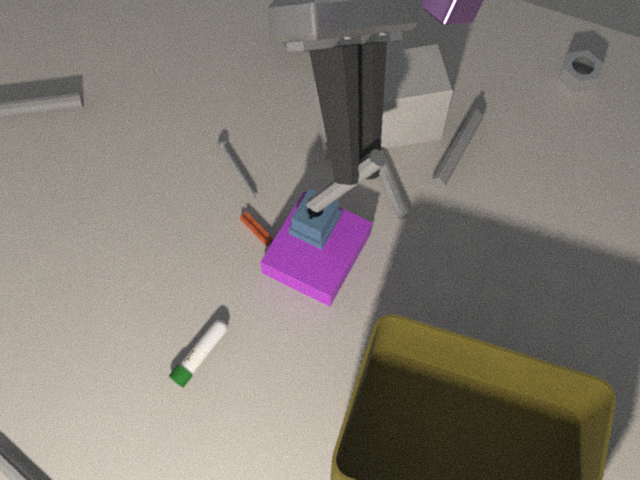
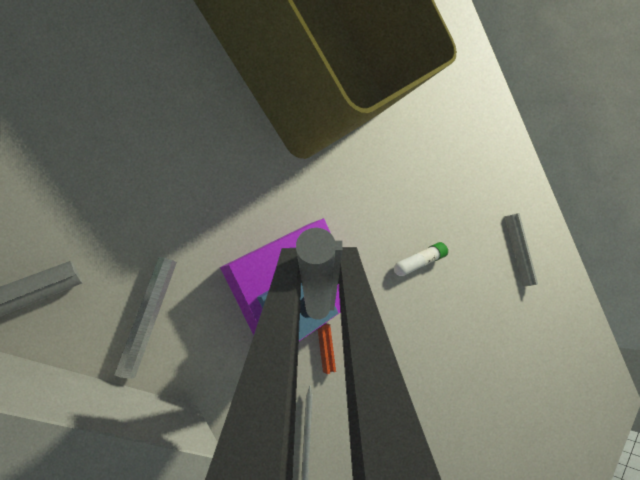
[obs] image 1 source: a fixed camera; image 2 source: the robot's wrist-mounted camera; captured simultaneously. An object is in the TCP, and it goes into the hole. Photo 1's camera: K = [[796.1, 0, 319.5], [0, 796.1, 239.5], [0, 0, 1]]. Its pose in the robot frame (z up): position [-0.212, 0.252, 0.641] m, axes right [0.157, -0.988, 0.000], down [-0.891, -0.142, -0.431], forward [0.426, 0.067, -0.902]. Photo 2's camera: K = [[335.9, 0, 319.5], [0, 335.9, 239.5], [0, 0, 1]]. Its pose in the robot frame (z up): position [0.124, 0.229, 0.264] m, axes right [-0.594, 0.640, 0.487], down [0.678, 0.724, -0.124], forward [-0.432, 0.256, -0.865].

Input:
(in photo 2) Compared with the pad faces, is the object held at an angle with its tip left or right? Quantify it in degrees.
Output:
0°
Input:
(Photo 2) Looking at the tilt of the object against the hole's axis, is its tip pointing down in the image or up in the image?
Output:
down
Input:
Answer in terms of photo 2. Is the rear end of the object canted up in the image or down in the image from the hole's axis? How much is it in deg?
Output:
14° up
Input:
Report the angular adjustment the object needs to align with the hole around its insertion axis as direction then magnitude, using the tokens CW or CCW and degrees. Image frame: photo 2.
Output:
CCW 32
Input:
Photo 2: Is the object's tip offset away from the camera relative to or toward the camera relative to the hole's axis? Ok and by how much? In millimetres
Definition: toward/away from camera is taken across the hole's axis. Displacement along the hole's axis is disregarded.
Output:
0 mm
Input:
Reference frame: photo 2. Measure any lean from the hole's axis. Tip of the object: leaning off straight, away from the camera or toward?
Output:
Away
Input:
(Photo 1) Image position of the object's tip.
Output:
x=315, y=204
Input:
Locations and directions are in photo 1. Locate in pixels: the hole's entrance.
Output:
x=315, y=210
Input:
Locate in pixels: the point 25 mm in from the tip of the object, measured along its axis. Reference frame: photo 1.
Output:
x=333, y=190
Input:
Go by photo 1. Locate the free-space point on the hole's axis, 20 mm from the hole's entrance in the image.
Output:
x=315, y=197
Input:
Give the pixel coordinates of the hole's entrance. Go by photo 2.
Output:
x=309, y=306
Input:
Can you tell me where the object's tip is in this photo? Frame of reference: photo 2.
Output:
x=318, y=307
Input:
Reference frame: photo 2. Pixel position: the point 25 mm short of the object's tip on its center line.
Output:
x=317, y=293
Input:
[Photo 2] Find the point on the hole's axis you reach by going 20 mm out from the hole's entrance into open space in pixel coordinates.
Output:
x=327, y=308
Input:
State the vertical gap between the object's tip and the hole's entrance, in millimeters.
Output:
10
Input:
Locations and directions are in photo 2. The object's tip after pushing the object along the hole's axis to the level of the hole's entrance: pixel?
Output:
x=309, y=306
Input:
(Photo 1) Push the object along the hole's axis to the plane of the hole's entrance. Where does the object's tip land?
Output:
x=315, y=210
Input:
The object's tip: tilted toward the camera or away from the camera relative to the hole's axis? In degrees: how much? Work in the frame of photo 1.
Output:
0°
